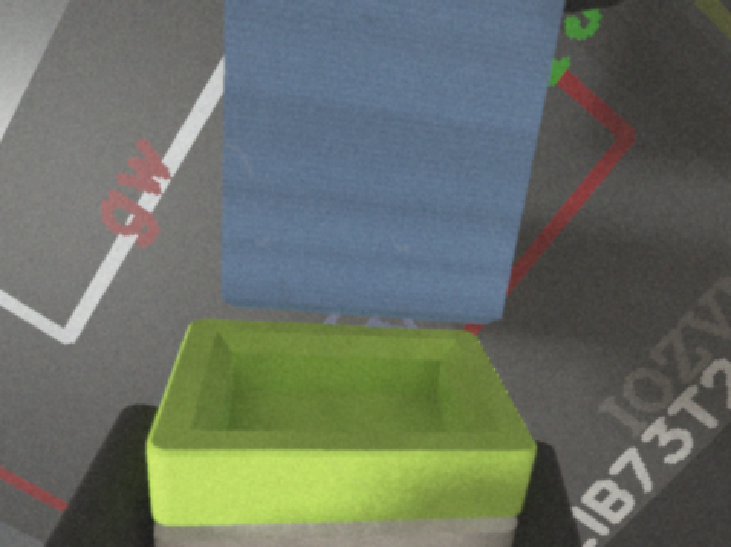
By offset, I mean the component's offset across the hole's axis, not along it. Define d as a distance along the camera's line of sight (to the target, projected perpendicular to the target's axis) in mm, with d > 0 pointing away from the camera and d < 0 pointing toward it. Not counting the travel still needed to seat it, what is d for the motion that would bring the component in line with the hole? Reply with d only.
6.2

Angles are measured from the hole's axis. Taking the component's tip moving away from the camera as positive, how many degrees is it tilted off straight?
-4°

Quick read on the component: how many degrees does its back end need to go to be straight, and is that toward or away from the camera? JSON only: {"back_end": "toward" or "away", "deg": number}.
{"back_end": "toward", "deg": 4}
